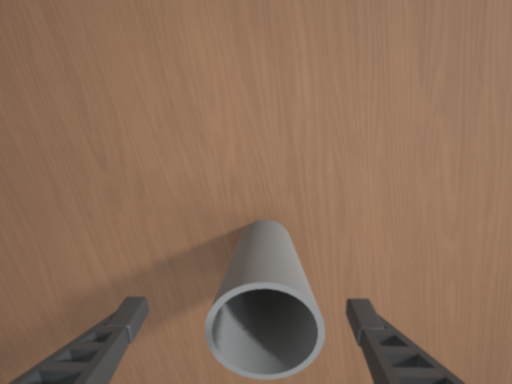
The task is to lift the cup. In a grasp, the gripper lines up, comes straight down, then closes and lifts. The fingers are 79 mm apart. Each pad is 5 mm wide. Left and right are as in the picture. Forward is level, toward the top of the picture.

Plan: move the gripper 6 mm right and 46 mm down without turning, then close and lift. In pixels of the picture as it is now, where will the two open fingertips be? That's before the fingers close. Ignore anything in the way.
(190, 248) and (333, 249)

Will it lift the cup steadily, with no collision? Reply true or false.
false
